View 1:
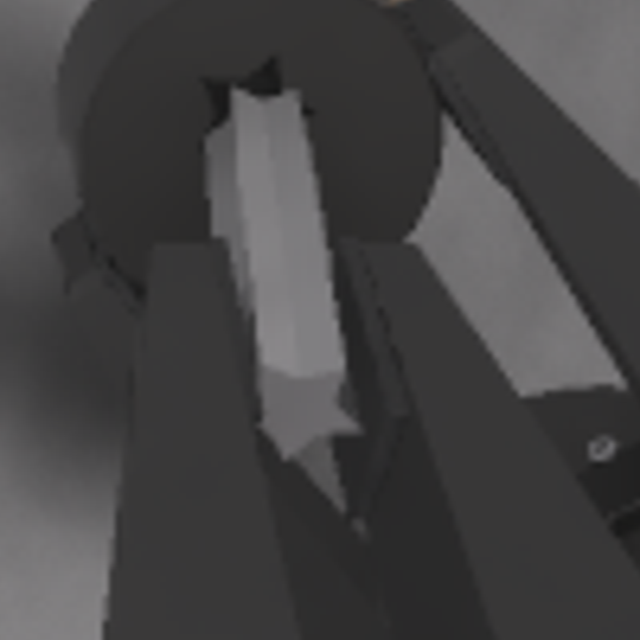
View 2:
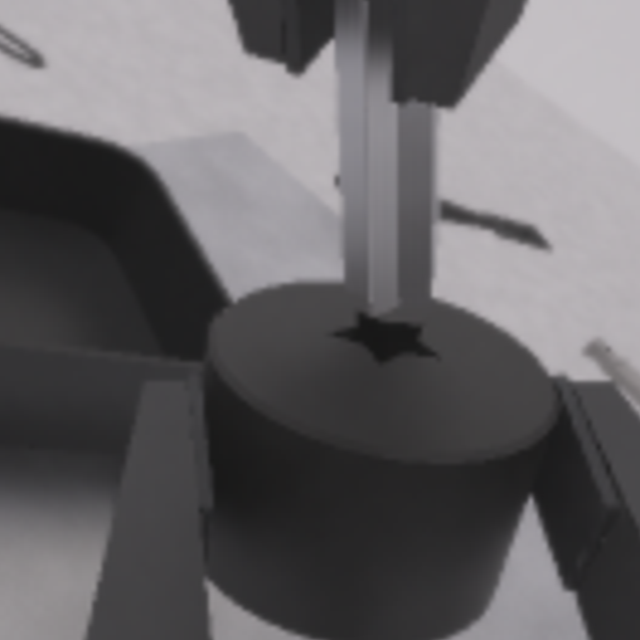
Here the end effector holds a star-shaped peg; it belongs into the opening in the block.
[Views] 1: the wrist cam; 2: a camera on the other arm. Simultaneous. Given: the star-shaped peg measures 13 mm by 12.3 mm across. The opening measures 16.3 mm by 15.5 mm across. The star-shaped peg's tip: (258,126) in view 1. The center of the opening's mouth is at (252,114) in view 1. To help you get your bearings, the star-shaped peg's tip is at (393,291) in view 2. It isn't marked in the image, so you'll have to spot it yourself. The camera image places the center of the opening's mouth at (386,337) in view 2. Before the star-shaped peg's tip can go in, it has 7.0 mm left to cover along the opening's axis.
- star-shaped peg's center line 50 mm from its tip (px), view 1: (290,370)
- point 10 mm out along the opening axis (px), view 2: (401,274)
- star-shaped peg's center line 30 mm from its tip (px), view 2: (391,91)
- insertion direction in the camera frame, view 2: [-0.08, 0.84, 0.53]
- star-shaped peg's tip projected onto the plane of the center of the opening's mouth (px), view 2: (382,335)
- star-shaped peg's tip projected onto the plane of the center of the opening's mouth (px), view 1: (247,111)

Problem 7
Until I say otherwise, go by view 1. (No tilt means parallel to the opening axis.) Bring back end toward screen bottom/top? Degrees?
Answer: Toward screen top, 14°

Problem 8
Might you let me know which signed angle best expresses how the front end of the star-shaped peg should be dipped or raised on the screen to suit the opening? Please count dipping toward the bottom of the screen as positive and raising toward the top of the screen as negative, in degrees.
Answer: +14°

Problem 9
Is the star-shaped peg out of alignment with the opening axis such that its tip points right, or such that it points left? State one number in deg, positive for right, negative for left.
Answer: 8

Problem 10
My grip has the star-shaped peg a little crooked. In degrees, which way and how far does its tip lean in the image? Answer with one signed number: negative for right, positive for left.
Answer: -8°

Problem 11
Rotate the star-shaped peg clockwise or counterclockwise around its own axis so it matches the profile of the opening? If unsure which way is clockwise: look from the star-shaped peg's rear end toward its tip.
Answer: counterclockwise

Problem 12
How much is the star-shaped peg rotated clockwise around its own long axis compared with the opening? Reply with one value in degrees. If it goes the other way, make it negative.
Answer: 19
